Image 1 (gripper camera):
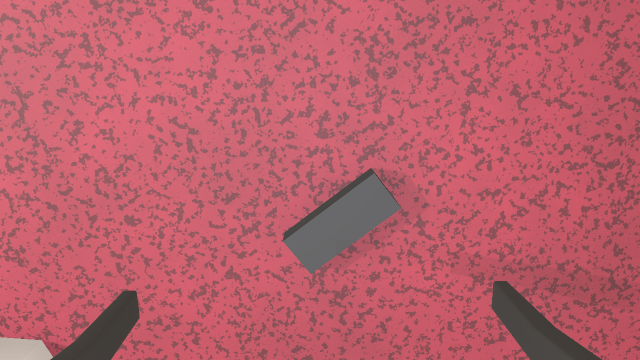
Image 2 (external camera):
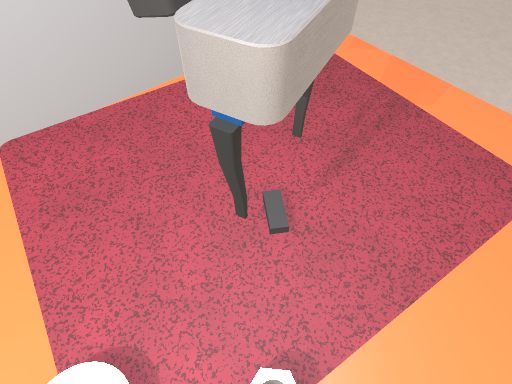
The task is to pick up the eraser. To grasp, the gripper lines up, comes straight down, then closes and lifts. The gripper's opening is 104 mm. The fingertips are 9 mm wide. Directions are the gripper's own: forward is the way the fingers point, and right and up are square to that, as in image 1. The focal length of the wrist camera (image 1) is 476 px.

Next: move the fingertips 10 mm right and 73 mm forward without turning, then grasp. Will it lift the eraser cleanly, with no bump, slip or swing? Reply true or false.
true

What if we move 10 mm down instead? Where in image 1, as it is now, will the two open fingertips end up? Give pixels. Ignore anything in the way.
(142, 335) and (490, 325)

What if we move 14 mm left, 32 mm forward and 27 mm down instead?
(137, 328) and (417, 320)

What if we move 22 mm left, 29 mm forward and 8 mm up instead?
(100, 245) and (399, 238)

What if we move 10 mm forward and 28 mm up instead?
(140, 203) and (485, 195)

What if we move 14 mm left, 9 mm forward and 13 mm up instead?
(99, 254) and (440, 245)
